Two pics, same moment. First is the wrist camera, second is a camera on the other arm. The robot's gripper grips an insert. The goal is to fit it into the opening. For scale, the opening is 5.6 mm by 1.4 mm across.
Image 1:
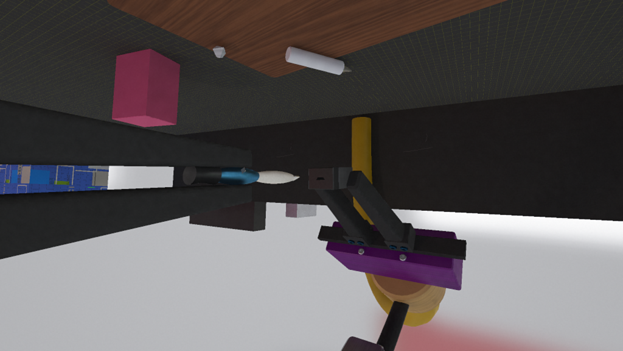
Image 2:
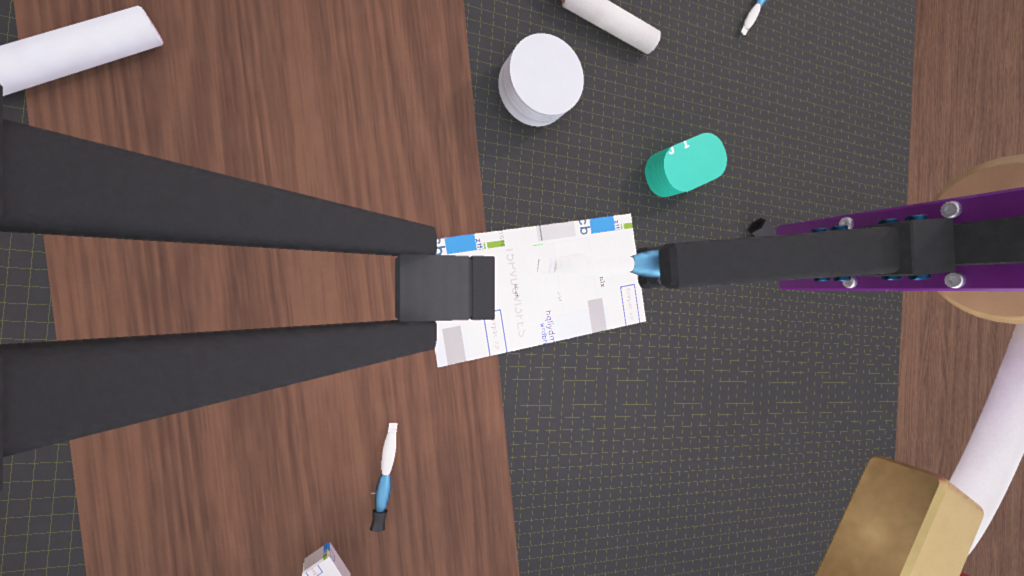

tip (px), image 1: (296, 178)
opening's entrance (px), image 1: (320, 178)
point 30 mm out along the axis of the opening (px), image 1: (284, 180)
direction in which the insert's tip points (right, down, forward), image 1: [0.58, 0.03, 0.81]
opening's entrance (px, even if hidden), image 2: (490, 287)
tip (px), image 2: (538, 265)
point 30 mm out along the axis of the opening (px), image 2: (597, 287)
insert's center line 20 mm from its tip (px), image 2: (605, 264)
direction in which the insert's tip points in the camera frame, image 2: [-0.95, 0.03, -0.30]
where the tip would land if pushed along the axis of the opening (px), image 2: (490, 264)
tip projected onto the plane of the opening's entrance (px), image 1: (311, 177)

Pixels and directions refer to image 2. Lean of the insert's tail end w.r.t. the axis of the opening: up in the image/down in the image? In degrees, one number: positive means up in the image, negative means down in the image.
1

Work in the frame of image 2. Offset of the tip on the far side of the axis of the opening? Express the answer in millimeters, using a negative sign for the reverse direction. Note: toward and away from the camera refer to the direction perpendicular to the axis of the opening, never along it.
0.9

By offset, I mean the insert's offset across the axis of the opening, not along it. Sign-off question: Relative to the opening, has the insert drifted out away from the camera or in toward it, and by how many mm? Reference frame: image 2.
Out away from the camera, 0.9 mm

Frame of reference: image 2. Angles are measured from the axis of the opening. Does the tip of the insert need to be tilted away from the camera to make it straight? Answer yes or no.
yes

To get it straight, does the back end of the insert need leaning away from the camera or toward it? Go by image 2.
Toward the camera

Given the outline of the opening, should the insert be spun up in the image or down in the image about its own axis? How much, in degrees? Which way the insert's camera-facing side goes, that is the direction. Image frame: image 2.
Can't tell exactly from this view: somewhere between 45 deg up and 17 deg up. I'd look again from closer, or from another side.
